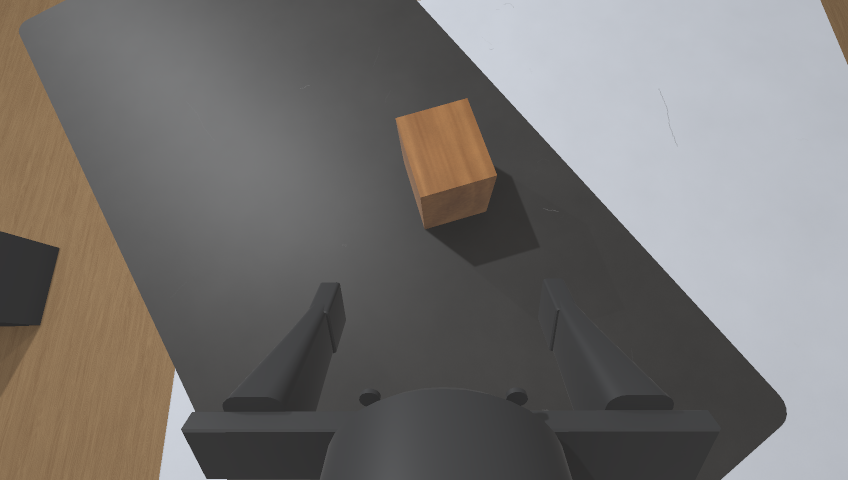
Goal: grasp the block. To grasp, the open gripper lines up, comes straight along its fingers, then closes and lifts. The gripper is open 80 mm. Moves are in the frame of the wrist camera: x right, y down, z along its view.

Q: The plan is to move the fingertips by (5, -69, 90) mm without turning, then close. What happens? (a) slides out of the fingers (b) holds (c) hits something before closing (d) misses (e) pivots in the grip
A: b

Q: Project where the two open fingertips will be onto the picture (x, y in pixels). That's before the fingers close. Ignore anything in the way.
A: (380, 172) and (505, 168)

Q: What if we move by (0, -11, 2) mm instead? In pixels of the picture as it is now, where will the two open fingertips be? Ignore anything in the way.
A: (344, 274) and (538, 271)

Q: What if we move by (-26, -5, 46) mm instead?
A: (313, 278) and (464, 276)

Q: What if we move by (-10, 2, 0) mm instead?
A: (318, 306) and (514, 303)

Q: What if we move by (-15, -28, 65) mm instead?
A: (340, 236) and (479, 233)
